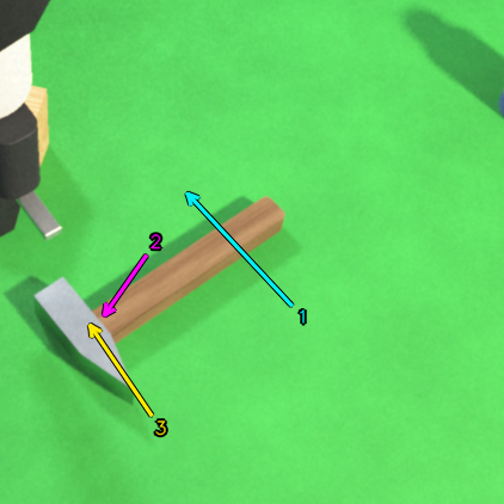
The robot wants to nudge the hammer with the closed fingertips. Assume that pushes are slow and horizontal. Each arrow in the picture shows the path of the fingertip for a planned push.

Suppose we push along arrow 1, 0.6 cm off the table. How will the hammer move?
It slides, and turns counterclockwise by about 30° (seen from above).
